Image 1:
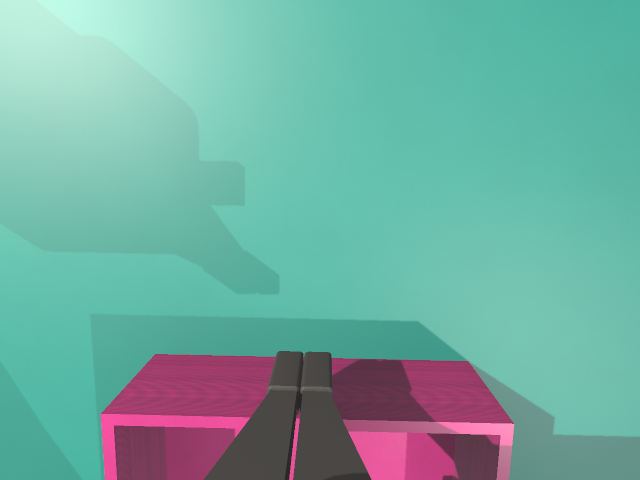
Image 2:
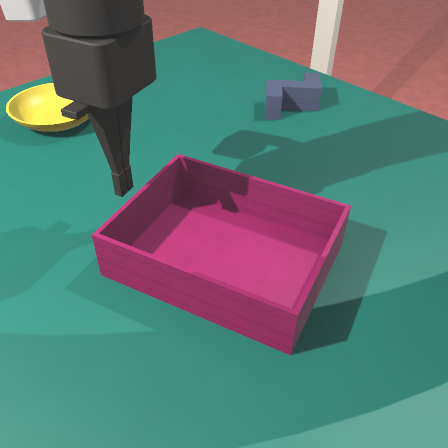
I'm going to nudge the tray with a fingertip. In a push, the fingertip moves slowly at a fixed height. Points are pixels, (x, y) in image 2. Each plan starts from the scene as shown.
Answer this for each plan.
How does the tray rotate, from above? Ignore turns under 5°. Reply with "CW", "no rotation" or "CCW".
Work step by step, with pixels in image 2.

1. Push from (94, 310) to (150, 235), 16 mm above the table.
Center of mass: (226, 246)
Looking along the push, its line passes 67 mm left of the center of mass.
Pushing on the left turns it clockwise.
Answer: CW

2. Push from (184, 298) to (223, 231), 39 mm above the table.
Center of mass: (226, 246)
The line of the push goes through the center of mass.
That leaves almost no lever to turn it.
Answer: no rotation

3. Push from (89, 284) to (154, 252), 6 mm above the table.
Center of mass: (226, 246)
Looking along the push, its line passes 40 mm left of the center of mass.
Pushing on the left turns it clockwise.
Answer: CW

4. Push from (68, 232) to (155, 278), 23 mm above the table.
Center of mass: (226, 246)
Looking along the push, its line passes 67 mm right of the center of mass.
Pushing on the right turns it counterclockwise.
Answer: CCW

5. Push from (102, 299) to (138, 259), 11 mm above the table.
Center of mass: (226, 246)
Looking along the push, its line passes 62 mm left of the center of mass.
Pushing on the left turns it clockwise.
Answer: CW

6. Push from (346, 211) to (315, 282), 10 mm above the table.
Center of mass: (226, 246)
Looking along the push, its line passes 82 mm left of the center of mass.
Pushing on the left turns it clockwise.
Answer: CW

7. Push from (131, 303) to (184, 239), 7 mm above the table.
Center of mass: (226, 246)
Looking along the push, its line passes 41 mm left of the center of mass.
Pushing on the left turns it clockwise.
Answer: CW

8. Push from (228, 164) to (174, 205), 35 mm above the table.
Center of mass: (226, 246)
Looking along the push, its line passes 57 mm right of the center of mass.
Pushing on the right turns it counterclockwise.
Answer: CCW
